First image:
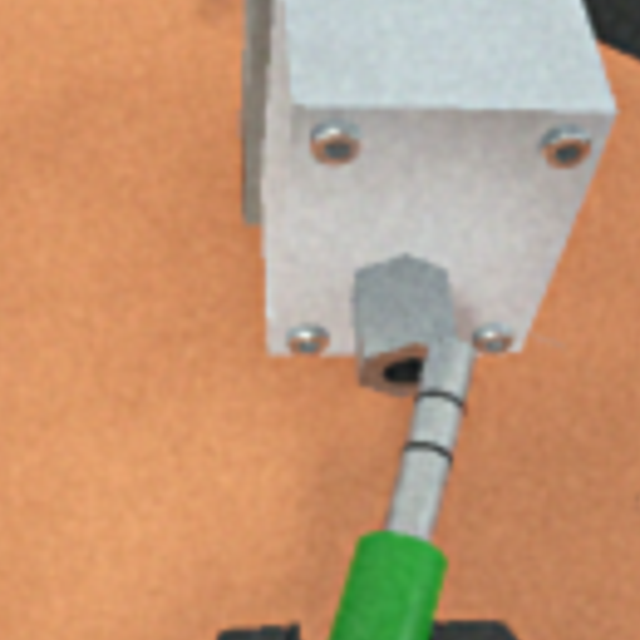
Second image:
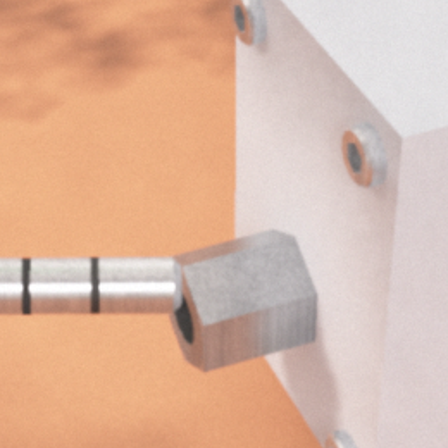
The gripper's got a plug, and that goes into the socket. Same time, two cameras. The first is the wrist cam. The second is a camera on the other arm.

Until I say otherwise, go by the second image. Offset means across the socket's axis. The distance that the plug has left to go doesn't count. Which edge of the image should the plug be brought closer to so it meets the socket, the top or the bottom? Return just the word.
bottom
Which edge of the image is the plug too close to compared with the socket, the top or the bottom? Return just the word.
top
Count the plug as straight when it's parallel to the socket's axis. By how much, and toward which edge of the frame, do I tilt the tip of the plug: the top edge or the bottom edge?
15° toward the top edge
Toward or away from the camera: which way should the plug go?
Away from the camera
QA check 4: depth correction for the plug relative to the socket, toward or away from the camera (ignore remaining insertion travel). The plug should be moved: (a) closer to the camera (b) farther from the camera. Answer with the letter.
b
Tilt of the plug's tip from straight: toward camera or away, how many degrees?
Toward, 12°
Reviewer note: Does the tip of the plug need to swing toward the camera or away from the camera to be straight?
The tip needs to swing 12° away from the camera.
